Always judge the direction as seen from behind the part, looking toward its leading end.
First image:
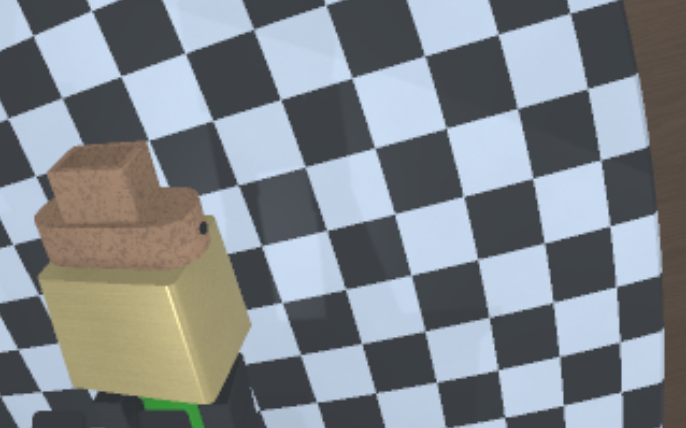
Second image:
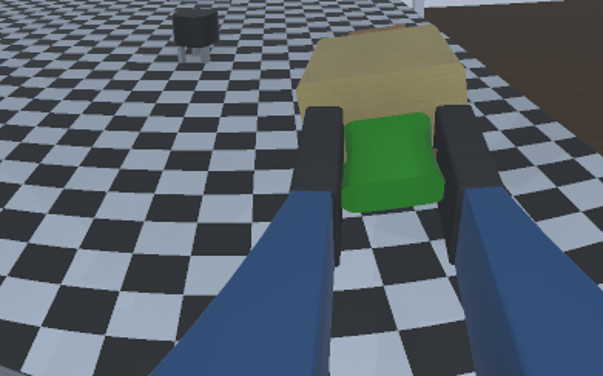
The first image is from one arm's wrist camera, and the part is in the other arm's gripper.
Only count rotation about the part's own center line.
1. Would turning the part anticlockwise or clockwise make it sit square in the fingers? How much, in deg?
clockwise, 8°
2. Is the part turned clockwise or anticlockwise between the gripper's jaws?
anticlockwise
